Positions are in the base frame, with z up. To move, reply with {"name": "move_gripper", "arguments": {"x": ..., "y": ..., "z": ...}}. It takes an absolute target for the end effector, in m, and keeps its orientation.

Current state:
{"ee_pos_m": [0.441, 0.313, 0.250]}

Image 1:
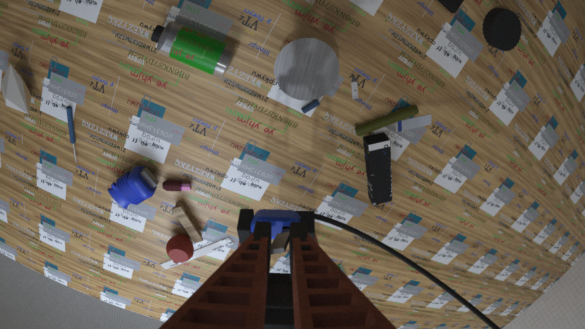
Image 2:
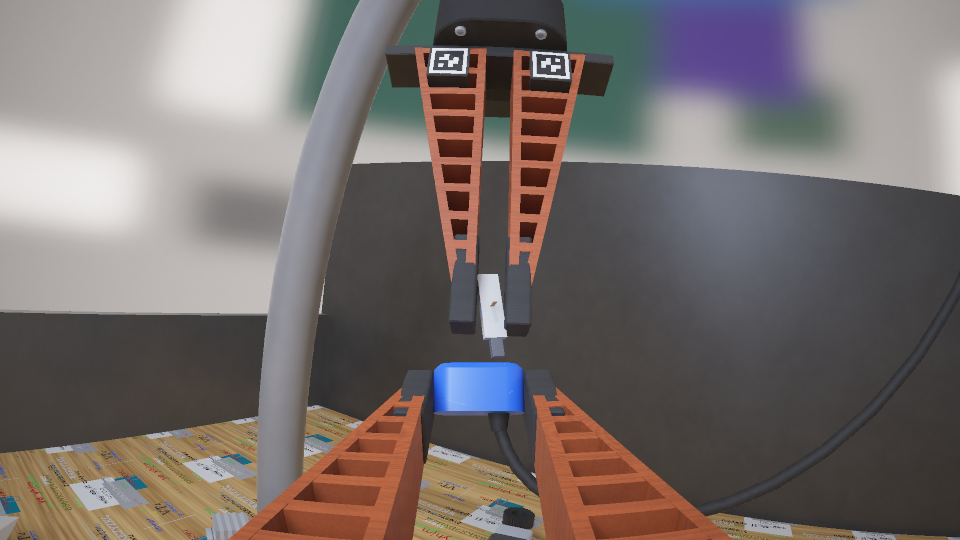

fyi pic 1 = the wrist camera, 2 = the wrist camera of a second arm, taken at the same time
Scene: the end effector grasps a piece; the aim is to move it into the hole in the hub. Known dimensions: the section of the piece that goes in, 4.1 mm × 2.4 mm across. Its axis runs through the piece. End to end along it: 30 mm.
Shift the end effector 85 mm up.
{"name": "move_gripper", "arguments": {"x": 0.441, "y": 0.313, "z": 0.335}}
